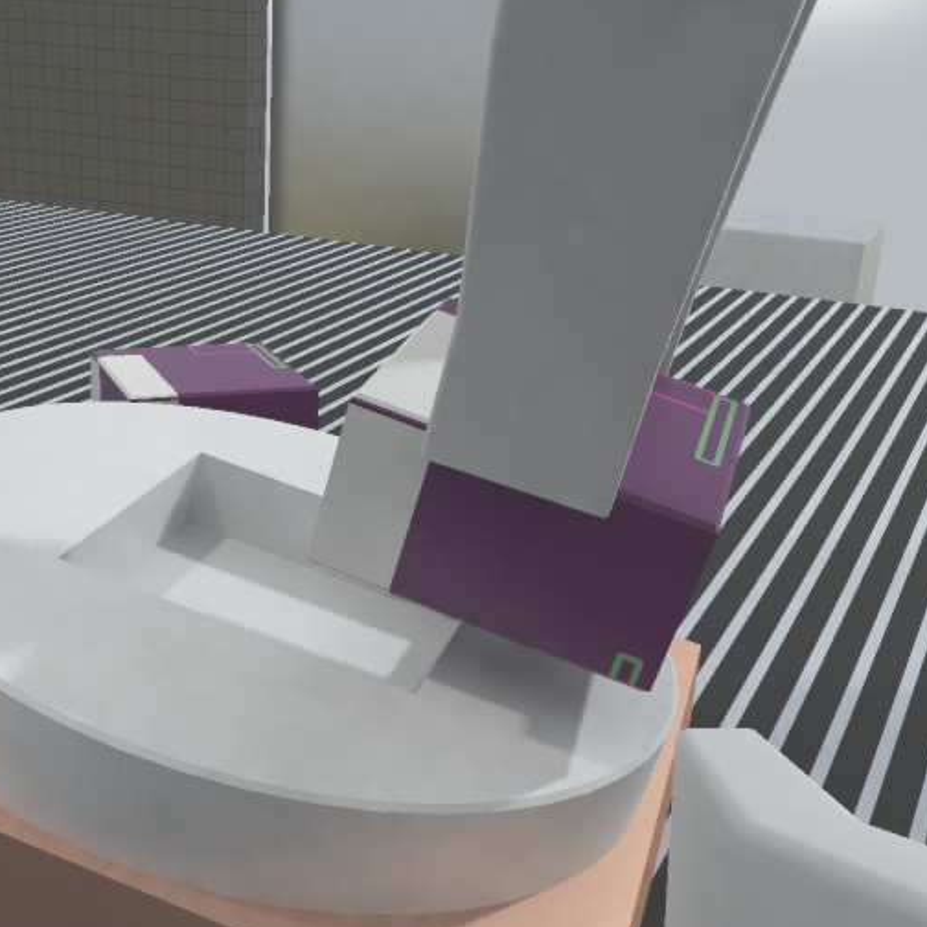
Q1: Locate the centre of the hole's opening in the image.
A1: [296, 559]
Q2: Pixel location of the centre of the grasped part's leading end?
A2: [512, 556]
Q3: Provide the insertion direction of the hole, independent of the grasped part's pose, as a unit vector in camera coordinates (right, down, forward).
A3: [-0.24, 0.86, 0.45]
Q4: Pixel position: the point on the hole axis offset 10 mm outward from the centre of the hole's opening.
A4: [312, 498]
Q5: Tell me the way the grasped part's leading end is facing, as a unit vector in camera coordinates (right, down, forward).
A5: [-0.25, 0.82, 0.51]
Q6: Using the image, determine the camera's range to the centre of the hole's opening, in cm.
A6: 23.6 cm
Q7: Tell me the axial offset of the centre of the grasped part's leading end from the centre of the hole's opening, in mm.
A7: 11.4 mm
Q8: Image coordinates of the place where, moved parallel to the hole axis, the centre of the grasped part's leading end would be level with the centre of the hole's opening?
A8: [489, 625]
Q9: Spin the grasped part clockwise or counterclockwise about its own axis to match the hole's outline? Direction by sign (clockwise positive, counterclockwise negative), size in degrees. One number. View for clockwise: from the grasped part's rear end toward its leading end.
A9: +1
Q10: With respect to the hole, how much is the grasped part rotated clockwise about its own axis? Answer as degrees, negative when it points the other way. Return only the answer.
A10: -1
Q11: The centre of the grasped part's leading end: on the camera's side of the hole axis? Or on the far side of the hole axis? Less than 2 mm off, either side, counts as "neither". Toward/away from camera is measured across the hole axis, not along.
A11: Camera's side
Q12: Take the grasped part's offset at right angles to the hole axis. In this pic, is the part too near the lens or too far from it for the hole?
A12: Too near
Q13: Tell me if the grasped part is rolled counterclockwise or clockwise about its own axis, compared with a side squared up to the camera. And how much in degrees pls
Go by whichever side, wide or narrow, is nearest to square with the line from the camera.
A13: Clockwise, 4°
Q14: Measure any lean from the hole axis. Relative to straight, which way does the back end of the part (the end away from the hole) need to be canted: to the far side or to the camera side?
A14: Far side
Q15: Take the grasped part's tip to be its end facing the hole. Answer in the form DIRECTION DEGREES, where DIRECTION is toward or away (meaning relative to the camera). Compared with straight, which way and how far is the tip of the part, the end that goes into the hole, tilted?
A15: away 4
